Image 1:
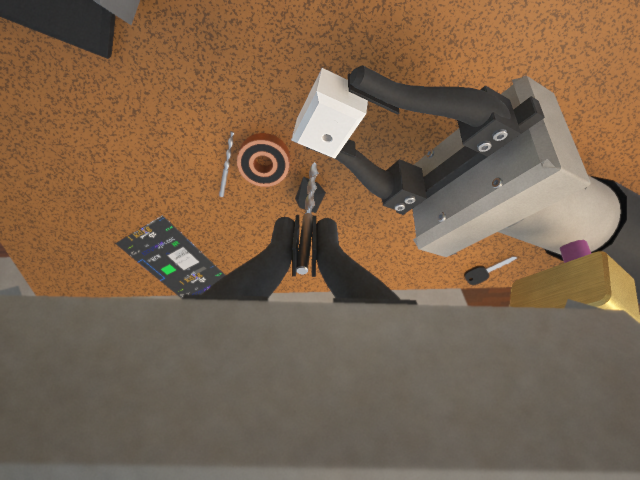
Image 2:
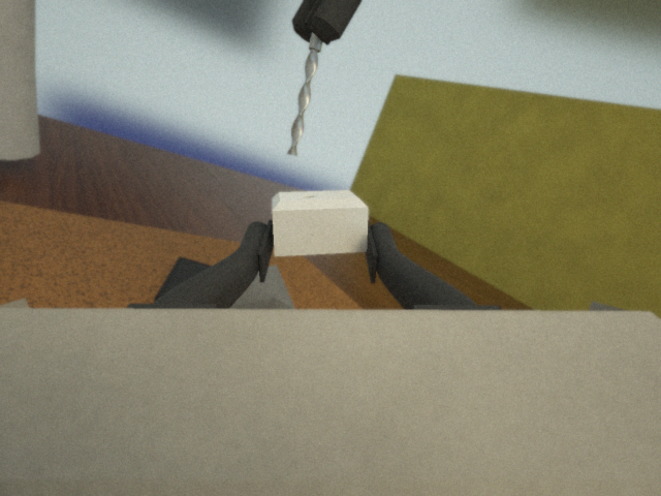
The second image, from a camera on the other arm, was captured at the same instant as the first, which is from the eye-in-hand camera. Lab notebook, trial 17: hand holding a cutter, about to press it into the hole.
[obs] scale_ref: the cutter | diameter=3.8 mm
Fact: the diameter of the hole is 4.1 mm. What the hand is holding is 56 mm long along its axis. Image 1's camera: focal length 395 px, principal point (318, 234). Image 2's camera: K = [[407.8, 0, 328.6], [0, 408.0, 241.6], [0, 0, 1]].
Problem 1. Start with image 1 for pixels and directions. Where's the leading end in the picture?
(314, 166)
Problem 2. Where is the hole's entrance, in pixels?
(326, 138)
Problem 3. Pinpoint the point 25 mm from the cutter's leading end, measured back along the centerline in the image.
(309, 206)
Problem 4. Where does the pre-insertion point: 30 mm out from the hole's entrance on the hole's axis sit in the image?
(315, 195)
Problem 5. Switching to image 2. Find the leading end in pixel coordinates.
(292, 155)
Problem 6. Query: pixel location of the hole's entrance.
(307, 196)
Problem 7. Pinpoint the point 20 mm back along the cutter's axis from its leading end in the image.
(306, 88)
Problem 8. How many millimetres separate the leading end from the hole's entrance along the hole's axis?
13 mm
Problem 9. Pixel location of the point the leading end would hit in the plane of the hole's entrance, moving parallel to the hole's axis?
(293, 196)
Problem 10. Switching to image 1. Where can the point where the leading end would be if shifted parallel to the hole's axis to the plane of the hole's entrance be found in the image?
(319, 143)
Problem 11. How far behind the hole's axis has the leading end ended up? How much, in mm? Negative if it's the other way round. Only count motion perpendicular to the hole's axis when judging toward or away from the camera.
+4
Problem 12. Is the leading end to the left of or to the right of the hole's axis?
Left
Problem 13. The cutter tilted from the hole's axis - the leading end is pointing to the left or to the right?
Left
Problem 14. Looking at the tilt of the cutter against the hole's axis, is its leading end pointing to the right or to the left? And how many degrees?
Left, 3°
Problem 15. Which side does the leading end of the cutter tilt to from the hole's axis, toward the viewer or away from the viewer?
Away
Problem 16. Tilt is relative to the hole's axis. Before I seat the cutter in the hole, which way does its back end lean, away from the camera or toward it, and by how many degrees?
Toward the camera, by 14 degrees.
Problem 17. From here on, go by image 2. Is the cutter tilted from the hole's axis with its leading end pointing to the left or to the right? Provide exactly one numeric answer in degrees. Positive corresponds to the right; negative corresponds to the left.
-14
